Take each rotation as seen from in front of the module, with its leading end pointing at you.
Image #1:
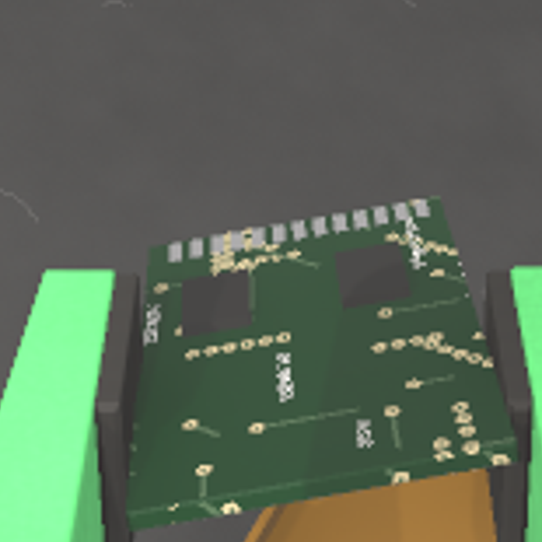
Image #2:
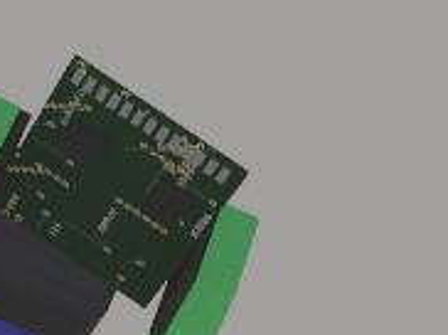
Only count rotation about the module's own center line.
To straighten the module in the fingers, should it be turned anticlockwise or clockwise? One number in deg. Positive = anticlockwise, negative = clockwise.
9
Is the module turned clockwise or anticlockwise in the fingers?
Clockwise
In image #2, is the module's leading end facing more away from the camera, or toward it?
Toward
